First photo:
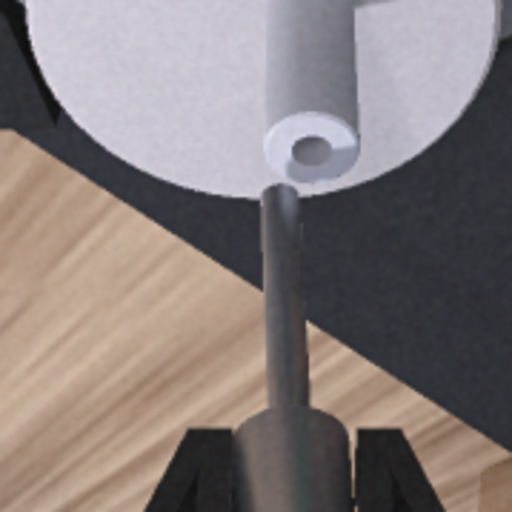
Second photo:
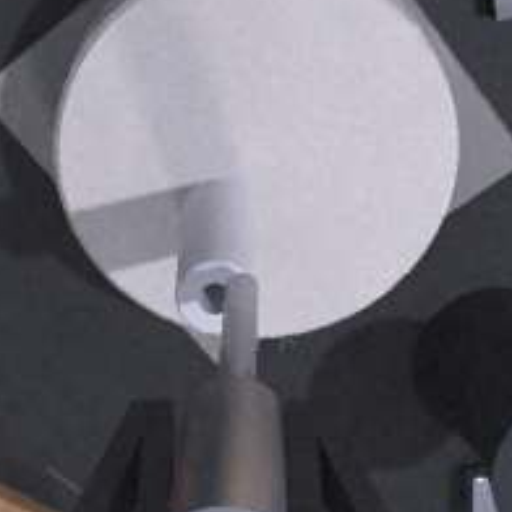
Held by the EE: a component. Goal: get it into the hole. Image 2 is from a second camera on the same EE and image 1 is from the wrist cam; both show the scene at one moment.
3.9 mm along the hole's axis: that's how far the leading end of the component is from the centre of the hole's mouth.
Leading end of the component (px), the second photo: (242, 287)
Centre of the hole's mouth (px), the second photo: (215, 299)

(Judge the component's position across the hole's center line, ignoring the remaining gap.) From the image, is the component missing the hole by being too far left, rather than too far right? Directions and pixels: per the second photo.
No

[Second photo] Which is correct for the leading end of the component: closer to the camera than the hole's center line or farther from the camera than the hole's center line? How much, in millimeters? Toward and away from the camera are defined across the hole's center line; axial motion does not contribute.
4 mm closer

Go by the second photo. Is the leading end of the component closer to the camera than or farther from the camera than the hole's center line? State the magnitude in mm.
4 mm closer

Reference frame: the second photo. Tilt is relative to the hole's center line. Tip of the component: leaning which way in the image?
Right

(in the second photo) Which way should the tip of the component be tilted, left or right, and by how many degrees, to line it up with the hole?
Left, 2 degrees
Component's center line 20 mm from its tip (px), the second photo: (237, 359)
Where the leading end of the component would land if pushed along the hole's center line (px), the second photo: (242, 275)
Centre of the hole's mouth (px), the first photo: (312, 151)
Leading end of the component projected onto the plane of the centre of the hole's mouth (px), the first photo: (280, 174)
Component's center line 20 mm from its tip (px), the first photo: (285, 330)
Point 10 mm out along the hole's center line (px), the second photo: (214, 332)
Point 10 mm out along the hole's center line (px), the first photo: (312, 213)
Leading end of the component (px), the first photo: (280, 197)

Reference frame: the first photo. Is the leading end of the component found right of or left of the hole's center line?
Left

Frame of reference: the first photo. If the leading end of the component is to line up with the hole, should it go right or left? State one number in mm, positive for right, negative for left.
4
